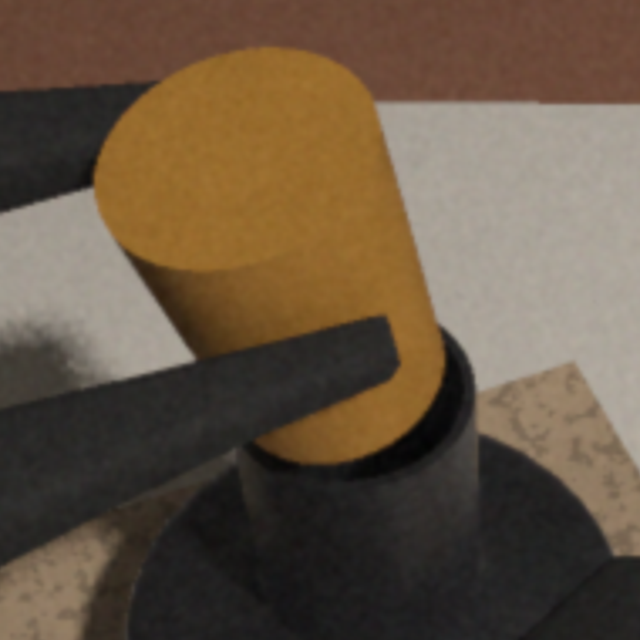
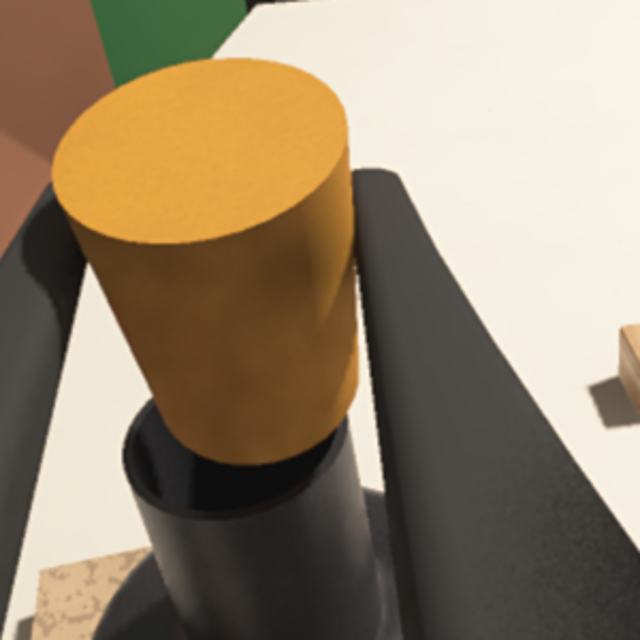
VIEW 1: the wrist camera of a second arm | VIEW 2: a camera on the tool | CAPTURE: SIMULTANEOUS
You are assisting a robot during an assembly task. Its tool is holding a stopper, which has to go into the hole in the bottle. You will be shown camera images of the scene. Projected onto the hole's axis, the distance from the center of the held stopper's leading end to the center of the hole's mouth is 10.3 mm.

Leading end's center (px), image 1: [337, 371]
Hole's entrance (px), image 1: [351, 391]
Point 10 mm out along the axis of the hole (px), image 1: [344, 337]
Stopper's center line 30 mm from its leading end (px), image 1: [260, 205]
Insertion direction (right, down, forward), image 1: [-0.03, 0.59, 0.80]
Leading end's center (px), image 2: [257, 376]
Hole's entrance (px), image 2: [233, 429]
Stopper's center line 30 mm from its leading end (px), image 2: [213, 199]
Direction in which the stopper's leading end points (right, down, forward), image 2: [0.16, 0.71, 0.68]
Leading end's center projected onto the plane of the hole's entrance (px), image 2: [272, 435]
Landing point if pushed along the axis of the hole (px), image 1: [344, 425]
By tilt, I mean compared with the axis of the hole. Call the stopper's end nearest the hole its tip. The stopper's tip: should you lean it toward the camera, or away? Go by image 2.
toward
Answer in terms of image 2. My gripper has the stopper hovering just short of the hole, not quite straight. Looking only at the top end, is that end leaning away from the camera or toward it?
Toward the camera.
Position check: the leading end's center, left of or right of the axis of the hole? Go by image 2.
Right
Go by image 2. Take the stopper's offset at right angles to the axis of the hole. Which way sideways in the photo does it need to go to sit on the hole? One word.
left
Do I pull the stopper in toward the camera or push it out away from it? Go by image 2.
Push it out away from the camera, 3 mm.
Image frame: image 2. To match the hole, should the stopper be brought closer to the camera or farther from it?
Farther
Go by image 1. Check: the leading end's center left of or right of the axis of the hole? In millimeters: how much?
Left, 1 mm
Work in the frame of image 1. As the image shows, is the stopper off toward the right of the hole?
No
